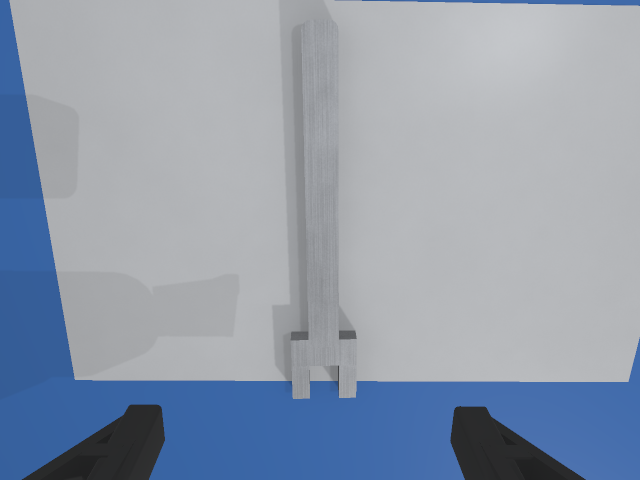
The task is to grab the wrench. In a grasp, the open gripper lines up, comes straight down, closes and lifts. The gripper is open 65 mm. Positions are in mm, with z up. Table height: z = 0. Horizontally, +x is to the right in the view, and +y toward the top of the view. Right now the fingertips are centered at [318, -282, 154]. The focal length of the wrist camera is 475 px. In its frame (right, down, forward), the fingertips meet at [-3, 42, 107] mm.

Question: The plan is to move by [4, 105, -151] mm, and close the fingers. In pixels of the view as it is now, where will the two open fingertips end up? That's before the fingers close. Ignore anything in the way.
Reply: [247, 8] and [389, 11]

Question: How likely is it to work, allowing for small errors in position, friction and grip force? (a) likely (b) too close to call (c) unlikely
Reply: c
